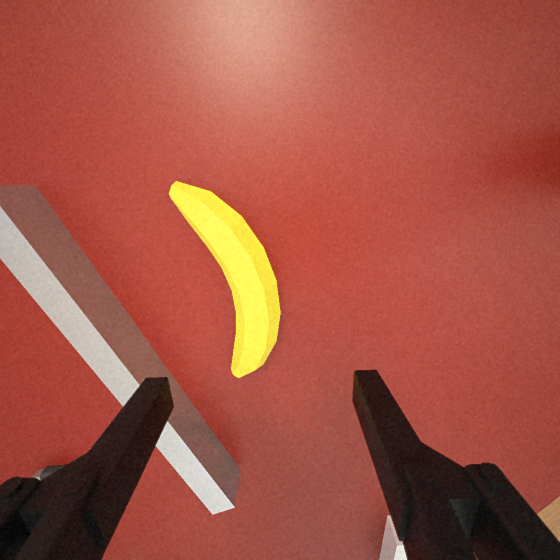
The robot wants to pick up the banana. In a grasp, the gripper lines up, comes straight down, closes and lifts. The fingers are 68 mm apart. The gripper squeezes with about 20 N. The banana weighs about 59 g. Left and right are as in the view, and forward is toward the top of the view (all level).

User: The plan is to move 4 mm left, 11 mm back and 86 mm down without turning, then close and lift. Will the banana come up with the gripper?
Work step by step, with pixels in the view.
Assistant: Open fingertips: (213, 315) and (313, 311)
Their height above the table: 8 mm
Way in: clear.
The fingers overlap it by 17 mm from their tips.
Width at the pads: 29 mm
Once gripped, the pads press on it head-on.
Weight: about 59 g
Center of mass: (242, 287), 21 mm horizontally from the middle of where it's gripped
The pads can hold that.
Answer: Yes.
